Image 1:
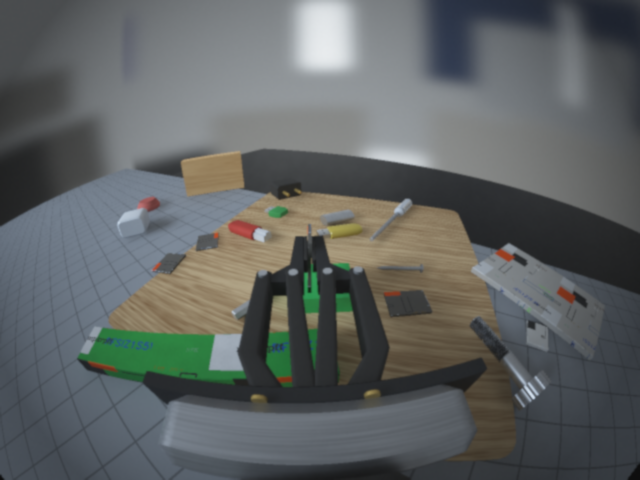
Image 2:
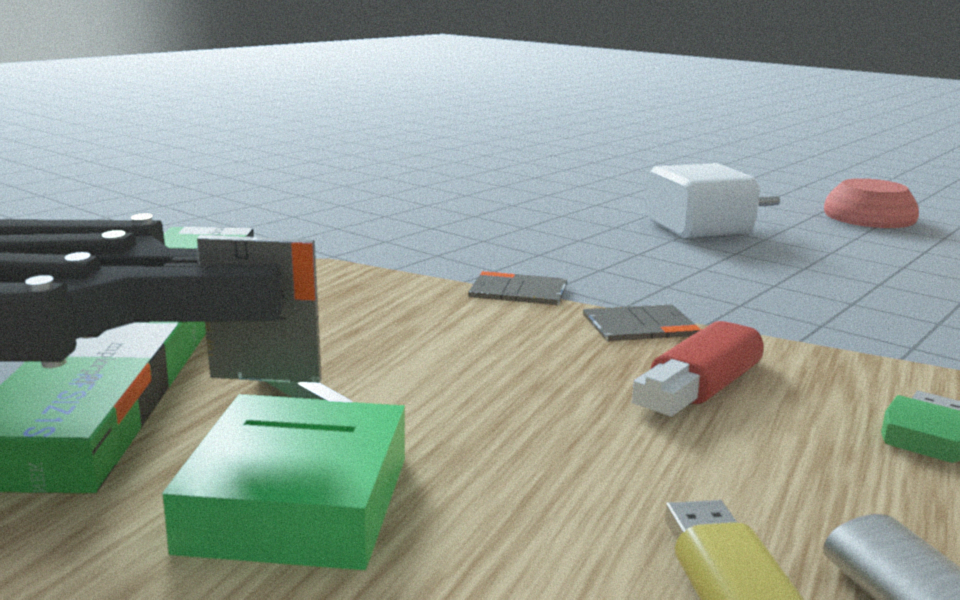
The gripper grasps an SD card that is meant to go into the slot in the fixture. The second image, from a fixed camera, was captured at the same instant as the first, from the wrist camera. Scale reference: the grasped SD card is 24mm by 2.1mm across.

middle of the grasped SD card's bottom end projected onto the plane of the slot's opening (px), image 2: (268, 423)
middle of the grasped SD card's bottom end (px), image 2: (266, 379)
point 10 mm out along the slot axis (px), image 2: (297, 384)
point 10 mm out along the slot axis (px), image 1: (308, 270)
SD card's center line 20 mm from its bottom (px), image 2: (259, 293)
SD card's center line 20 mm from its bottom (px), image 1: (309, 249)
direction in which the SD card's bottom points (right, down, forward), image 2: [-0.02, 0.93, 0.38]
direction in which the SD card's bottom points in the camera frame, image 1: [-0.03, 0.88, 0.47]
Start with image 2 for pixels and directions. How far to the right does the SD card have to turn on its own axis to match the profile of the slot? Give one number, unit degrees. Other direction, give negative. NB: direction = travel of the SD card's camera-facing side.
-1.2
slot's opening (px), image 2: (299, 425)
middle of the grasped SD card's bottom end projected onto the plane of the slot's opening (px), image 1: (309, 287)
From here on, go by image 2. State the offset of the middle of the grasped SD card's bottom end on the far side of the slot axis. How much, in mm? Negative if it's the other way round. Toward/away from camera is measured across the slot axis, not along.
+2
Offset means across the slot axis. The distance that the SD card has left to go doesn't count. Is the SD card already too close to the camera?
No
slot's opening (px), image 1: (309, 281)
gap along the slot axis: 11 mm
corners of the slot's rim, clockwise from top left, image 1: (307, 270), (311, 270), (311, 292), (307, 293)
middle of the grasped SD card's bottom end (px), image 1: (308, 275)
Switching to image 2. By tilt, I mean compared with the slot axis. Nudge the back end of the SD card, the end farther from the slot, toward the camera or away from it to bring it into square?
Away from it
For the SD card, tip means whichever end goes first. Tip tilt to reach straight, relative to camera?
2.5° toward the camera.
